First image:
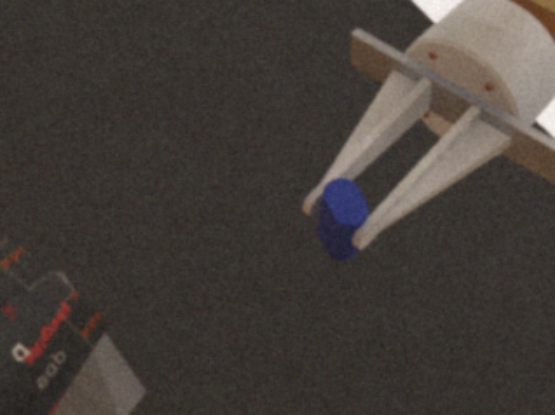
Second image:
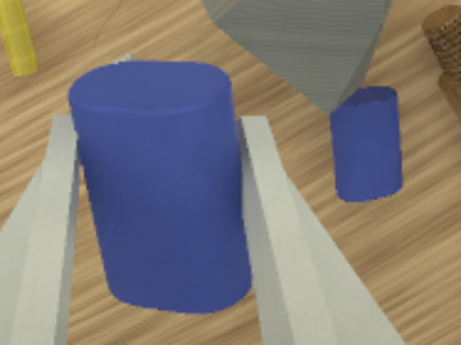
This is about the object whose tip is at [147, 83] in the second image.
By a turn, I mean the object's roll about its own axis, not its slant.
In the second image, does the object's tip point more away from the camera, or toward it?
toward
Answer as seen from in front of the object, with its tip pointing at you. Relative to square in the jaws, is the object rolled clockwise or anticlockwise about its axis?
clockwise
